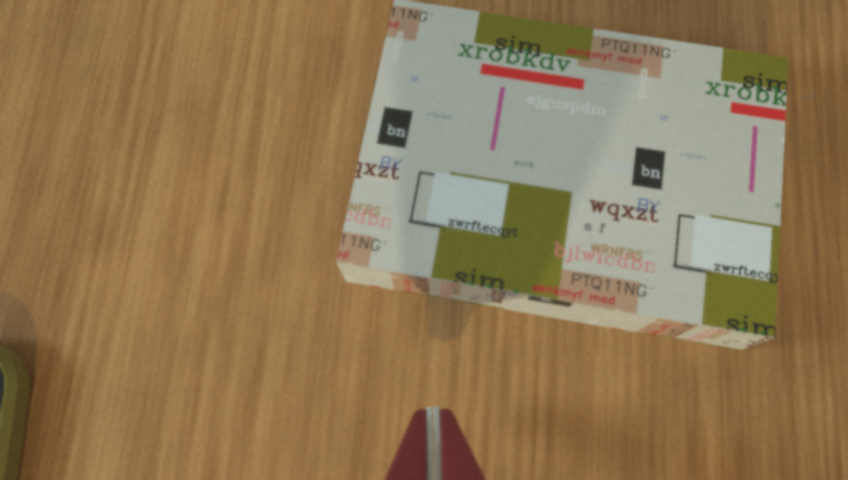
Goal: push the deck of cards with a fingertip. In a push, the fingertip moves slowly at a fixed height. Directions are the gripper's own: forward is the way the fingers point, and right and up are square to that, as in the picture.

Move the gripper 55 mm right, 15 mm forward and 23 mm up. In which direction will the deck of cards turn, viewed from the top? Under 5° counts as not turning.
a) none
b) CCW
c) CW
b

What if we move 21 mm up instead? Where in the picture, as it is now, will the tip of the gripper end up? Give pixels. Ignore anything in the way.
(431, 323)
